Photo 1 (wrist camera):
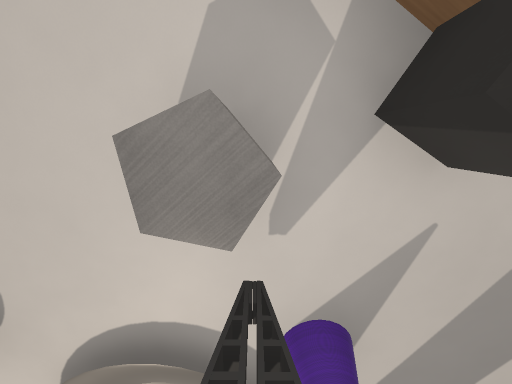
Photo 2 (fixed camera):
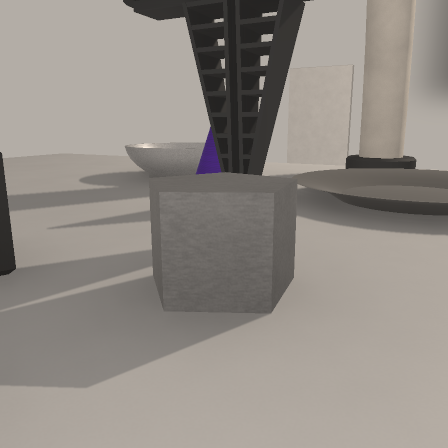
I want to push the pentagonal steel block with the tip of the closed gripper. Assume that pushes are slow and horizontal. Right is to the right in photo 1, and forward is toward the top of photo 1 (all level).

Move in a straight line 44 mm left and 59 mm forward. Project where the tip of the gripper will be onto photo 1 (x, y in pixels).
(163, 194)

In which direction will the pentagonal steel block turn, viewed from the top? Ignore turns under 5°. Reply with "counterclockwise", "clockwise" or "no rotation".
clockwise
